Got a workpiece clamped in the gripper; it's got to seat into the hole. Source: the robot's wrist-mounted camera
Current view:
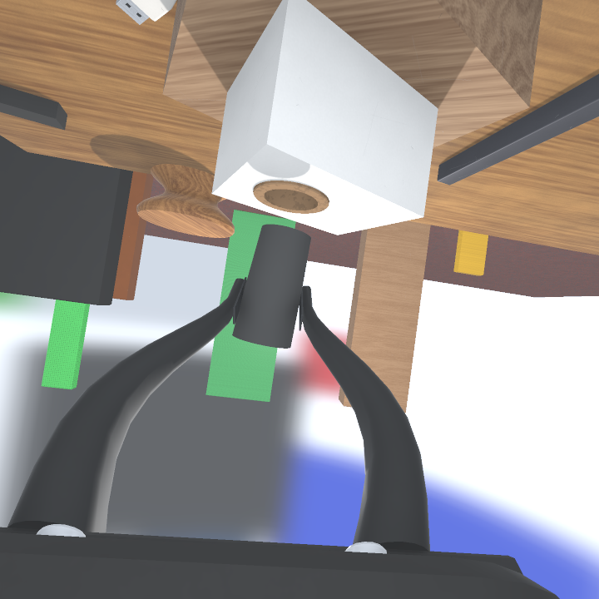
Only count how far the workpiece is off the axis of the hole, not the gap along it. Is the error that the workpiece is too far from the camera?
No
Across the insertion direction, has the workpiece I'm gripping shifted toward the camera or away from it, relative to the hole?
It has shifted toward the camera.
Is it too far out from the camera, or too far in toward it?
Too far in toward the camera, 4.5 mm.
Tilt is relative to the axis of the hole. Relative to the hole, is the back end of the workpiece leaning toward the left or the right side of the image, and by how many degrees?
Toward the left side, 5 degrees
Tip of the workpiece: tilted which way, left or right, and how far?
5° to the right
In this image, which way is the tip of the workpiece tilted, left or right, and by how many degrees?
Right, 5 degrees
